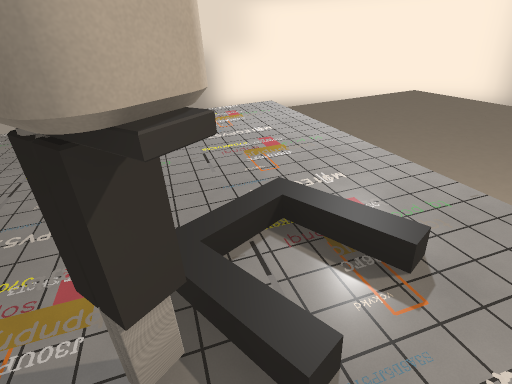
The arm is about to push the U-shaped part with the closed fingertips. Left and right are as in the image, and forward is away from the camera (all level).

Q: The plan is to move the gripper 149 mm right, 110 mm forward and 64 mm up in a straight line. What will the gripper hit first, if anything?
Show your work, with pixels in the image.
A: Path of the gripper's tip: [158, 367] to [403, 141]
Height above the table: 5 mm to 70 mm
After 24 mm, a finger hits the U-shaped part at [220, 304].
Answer: The U-shaped part
